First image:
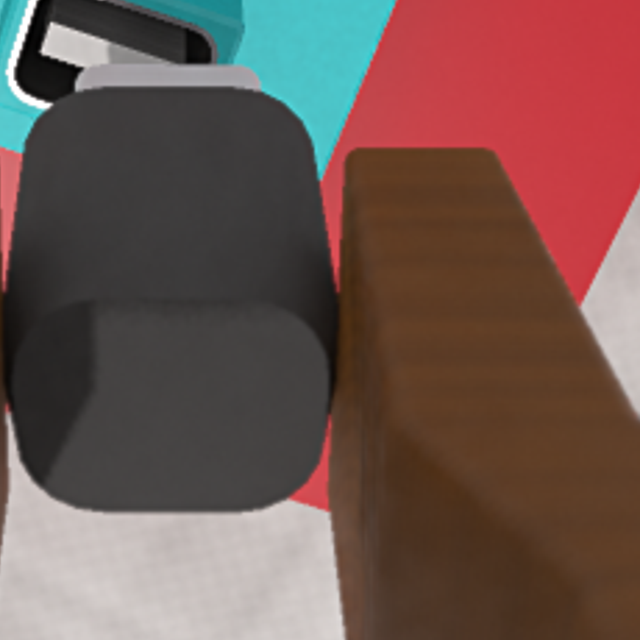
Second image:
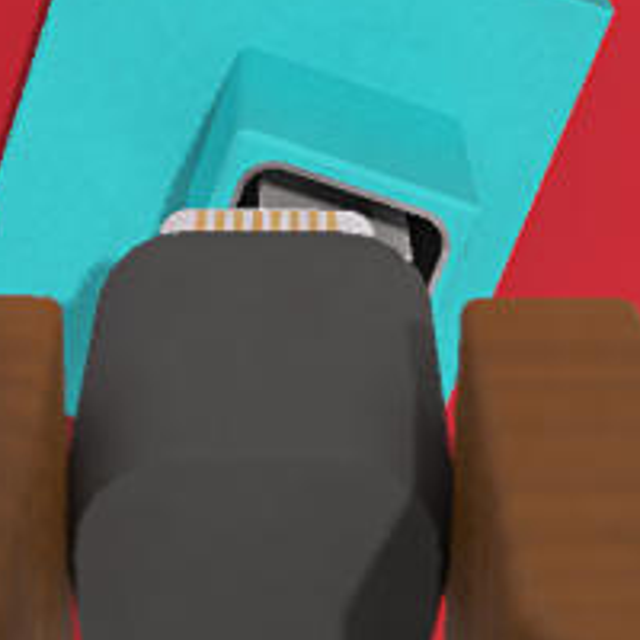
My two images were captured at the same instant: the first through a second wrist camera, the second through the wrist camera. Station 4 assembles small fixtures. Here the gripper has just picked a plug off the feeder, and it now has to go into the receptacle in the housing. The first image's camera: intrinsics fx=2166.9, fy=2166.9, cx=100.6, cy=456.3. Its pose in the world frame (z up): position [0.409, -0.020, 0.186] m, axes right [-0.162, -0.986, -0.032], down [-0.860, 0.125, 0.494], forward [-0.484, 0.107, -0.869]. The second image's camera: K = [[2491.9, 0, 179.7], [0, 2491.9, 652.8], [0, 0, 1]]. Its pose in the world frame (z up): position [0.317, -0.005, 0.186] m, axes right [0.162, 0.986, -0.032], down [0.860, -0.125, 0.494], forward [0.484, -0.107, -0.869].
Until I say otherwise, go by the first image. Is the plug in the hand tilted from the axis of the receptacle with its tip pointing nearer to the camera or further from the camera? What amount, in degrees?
Nearer, 0.7°
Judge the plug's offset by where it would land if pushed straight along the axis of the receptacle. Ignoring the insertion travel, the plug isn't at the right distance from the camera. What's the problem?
It's too far from the camera.
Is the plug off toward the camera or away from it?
away
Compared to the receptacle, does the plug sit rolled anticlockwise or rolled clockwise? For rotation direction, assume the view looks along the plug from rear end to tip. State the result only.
Anticlockwise
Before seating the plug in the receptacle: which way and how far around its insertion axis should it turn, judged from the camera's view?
clockwise 19.0°
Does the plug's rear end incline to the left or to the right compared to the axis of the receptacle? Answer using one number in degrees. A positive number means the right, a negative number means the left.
+0.5
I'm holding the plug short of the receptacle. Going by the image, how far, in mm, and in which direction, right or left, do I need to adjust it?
3.5 mm, left
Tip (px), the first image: [167, 119]
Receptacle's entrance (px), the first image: [112, 64]
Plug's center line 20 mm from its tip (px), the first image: [168, 263]
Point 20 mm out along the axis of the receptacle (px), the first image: [102, 190]
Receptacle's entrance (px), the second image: [329, 255]
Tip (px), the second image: [266, 273]
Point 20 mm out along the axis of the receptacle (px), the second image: [338, 405]
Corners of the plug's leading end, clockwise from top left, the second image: [159, 207], [374, 209], [370, 338], [161, 336]
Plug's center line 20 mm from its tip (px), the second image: [261, 430]
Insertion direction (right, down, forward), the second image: [0.03, -0.49, 0.87]
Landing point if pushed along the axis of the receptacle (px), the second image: [266, 232]
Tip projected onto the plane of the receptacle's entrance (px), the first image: [167, 84]
